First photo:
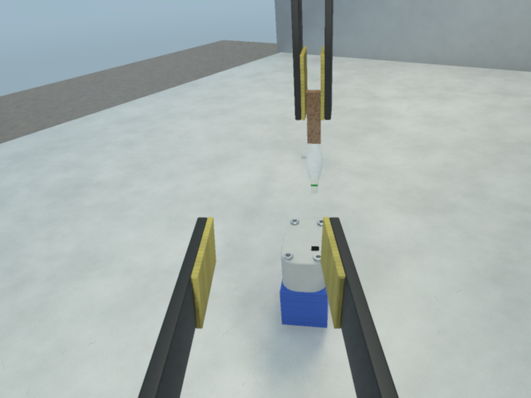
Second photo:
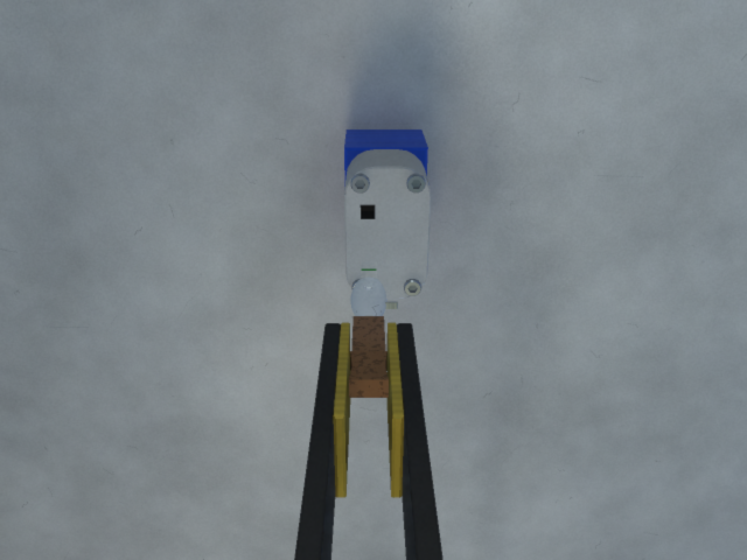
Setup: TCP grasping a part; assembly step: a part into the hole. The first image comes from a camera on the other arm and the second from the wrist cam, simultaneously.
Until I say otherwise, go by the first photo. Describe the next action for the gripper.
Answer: Shift the part 3 mm toward the viewer. Then slide it straight in.
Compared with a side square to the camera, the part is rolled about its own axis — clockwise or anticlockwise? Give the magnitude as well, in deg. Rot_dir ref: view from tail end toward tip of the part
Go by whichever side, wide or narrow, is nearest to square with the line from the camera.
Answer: Hard to tell from this view: probably between 47° clockwise and 10° anticlockwise. I'd look again from closer, or from another side.
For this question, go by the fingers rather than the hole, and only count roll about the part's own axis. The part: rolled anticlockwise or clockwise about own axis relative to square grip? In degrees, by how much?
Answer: 0°
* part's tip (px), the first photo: [314, 192]
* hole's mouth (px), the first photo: [315, 248]
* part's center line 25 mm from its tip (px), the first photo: [314, 154]
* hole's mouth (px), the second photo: [367, 212]
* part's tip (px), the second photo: [368, 268]
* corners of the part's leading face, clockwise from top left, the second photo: [361, 261], [376, 261], [376, 275], [361, 275]
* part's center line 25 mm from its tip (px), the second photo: [368, 307]
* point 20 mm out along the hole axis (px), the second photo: [368, 233]
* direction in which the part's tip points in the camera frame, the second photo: [0.00, -0.42, 0.91]
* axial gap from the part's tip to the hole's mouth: 40 mm
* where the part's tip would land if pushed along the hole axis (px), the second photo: [368, 219]
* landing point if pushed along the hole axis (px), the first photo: [315, 245]
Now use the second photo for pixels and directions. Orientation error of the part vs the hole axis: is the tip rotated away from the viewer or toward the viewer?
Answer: away
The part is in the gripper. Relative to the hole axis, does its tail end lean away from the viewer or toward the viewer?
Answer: toward
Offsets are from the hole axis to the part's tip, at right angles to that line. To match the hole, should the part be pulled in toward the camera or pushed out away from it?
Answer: Pulled in
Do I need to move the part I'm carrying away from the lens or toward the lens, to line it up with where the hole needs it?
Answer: I need to move it toward the lens.
